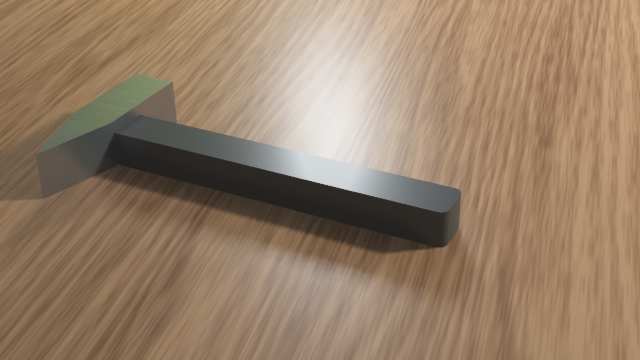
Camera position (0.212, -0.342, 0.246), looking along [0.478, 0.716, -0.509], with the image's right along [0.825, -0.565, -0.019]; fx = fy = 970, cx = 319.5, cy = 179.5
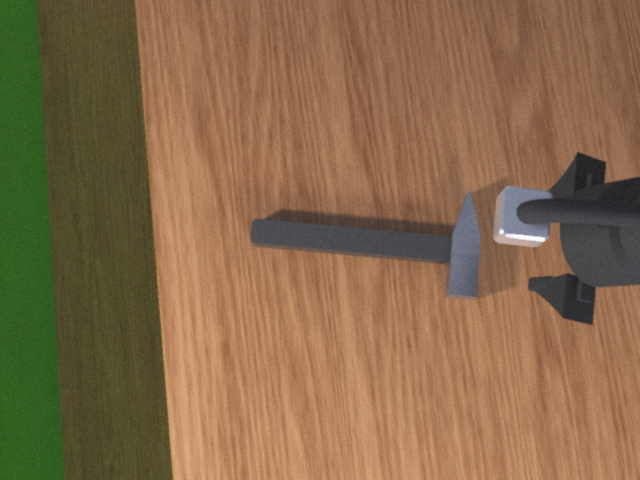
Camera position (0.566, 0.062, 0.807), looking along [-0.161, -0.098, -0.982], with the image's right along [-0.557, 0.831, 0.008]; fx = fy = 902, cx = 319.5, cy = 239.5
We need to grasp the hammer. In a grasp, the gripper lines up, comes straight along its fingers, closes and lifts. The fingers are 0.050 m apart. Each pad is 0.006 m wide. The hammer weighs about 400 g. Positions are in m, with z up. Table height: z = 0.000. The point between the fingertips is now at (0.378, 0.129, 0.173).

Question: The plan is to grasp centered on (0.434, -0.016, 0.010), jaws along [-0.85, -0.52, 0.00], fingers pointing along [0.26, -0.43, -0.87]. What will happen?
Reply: It swings in the fingers, since they grip too far from its center of mass.
